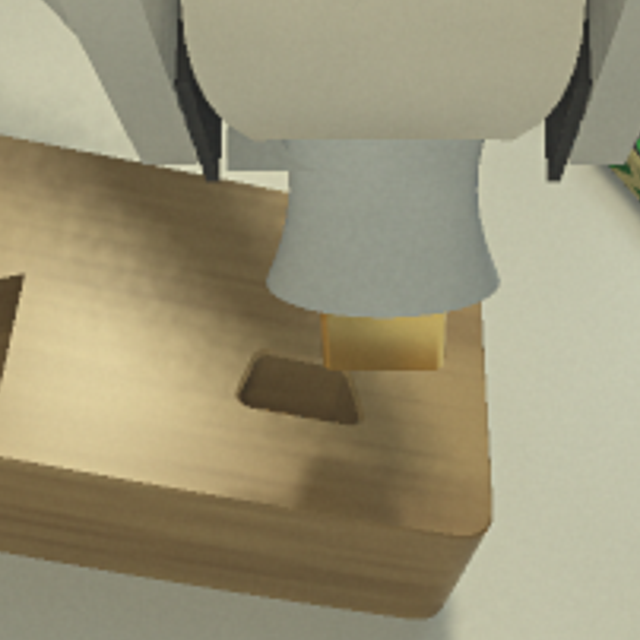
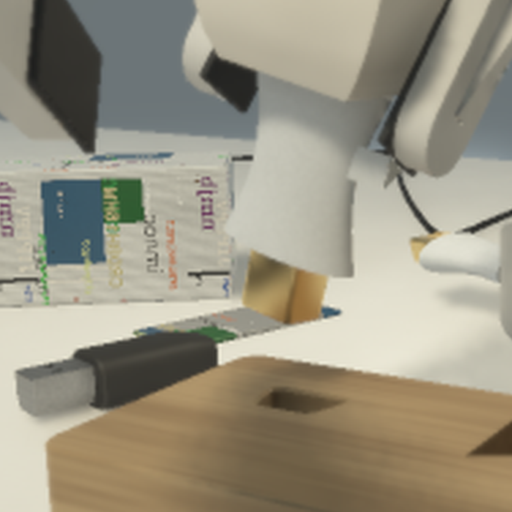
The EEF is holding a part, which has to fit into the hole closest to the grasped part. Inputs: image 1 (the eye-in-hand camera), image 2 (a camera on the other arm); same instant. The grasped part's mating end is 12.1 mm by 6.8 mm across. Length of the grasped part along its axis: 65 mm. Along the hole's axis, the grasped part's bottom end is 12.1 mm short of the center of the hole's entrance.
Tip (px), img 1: [383, 347]
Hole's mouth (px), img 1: [301, 385]
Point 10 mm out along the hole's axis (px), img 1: [324, 324]
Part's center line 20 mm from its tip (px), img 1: [383, 200]
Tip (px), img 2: [275, 309]
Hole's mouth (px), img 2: [296, 400]
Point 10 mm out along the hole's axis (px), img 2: [294, 333]
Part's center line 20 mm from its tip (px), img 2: [301, 182]
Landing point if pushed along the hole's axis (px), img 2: [278, 387]
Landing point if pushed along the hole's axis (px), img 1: [352, 420]

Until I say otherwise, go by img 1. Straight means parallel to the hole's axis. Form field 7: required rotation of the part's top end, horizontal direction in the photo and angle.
Right, 15°

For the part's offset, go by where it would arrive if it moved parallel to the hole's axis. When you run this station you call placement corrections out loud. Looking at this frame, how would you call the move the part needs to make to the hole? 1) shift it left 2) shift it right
1

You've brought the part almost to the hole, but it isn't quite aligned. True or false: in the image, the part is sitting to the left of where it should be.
False

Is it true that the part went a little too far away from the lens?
No

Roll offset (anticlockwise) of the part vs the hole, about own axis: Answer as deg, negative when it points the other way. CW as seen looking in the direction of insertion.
0

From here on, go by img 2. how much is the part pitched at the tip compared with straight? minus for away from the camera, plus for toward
-9°

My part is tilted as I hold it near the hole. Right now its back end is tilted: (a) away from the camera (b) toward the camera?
b
